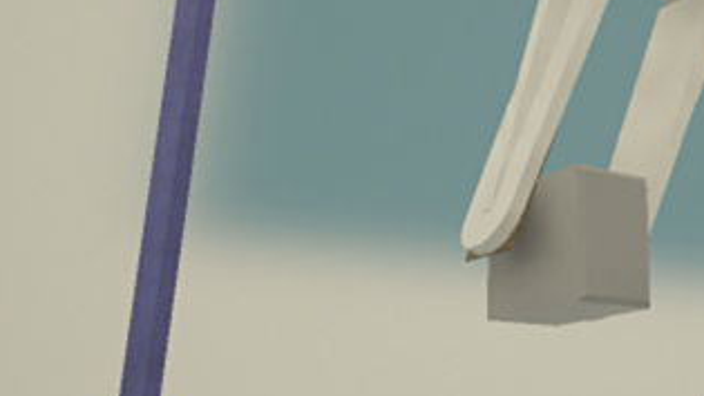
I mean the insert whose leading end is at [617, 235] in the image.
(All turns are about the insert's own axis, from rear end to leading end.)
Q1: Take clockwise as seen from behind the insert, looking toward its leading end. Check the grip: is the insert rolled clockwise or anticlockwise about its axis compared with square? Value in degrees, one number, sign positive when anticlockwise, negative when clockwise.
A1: -22.5

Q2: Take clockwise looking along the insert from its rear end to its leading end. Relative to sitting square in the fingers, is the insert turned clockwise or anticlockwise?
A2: Clockwise

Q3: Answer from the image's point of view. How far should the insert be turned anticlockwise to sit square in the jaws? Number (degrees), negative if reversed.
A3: -22.5

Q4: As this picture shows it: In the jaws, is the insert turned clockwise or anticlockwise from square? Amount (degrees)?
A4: 22.5° anticlockwise
